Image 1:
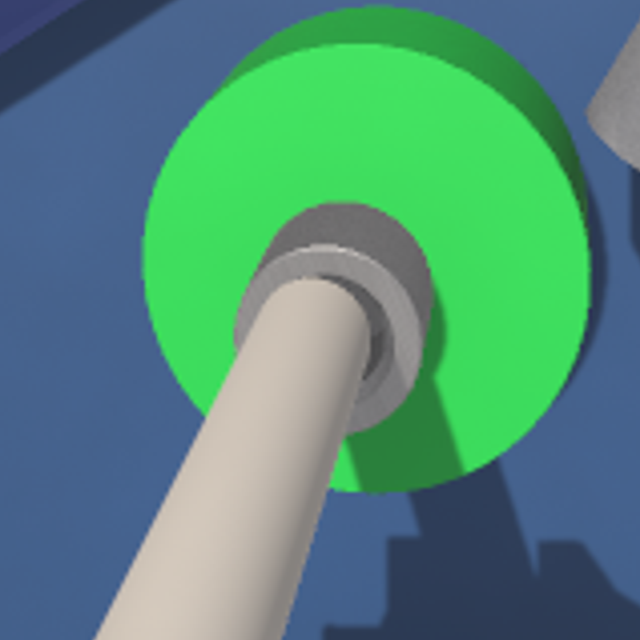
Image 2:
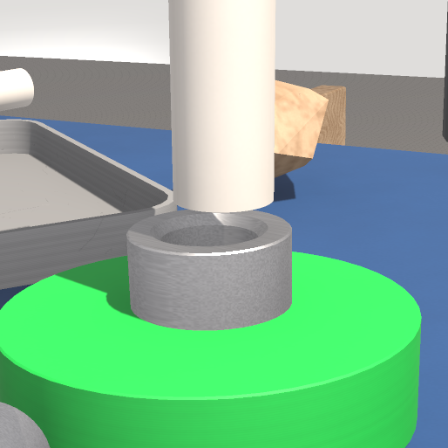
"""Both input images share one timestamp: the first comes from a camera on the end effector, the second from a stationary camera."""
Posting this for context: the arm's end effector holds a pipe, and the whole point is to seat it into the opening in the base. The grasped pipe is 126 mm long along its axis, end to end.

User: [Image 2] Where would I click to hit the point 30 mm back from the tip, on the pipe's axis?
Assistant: (222, 38)

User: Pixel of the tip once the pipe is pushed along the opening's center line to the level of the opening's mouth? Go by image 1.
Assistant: (323, 309)

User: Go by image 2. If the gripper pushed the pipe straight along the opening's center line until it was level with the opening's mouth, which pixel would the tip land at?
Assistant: (224, 235)

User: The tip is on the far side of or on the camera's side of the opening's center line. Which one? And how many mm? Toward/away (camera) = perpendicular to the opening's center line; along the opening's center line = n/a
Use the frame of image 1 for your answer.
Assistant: Camera's side, 5 mm

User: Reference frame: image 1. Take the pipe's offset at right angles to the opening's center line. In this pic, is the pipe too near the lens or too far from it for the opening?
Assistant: Too near

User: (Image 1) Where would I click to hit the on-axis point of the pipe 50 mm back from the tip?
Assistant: (202, 612)

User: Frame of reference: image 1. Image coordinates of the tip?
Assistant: (313, 336)

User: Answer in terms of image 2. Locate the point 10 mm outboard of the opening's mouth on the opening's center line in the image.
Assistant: (207, 179)

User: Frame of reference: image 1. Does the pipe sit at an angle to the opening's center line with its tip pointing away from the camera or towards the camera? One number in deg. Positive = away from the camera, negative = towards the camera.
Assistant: 0

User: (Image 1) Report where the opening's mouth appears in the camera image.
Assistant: (326, 342)

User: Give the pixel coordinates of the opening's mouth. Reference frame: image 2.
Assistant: (208, 229)

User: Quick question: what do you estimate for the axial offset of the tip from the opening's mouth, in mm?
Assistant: 7 mm

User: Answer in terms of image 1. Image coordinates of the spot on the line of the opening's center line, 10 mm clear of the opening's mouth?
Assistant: (312, 383)

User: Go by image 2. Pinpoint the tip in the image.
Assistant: (223, 198)

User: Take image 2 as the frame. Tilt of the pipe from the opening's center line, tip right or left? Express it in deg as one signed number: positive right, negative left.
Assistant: -1
